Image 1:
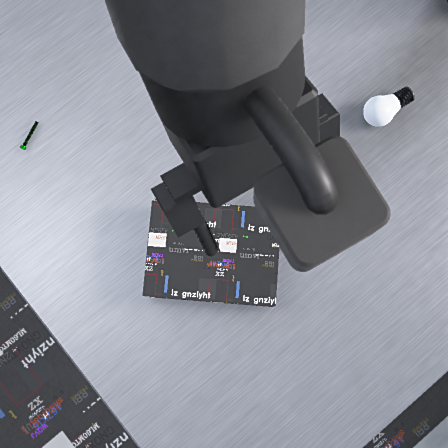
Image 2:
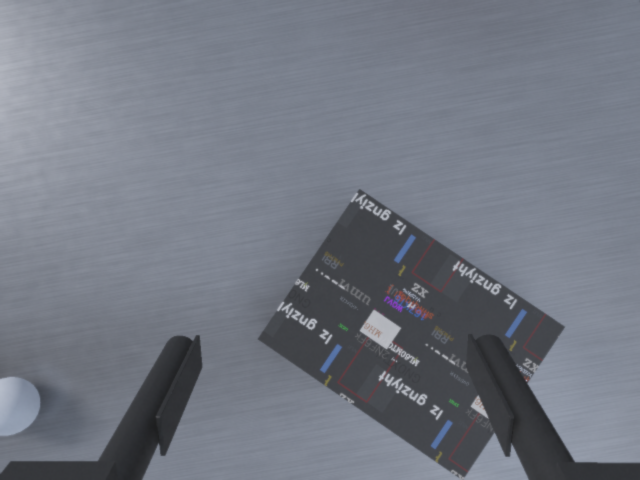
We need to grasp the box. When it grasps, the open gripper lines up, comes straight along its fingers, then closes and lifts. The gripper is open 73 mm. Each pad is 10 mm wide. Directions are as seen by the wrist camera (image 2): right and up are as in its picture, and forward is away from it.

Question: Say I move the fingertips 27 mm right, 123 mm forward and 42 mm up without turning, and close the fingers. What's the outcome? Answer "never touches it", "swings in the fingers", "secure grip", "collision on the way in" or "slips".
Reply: slips
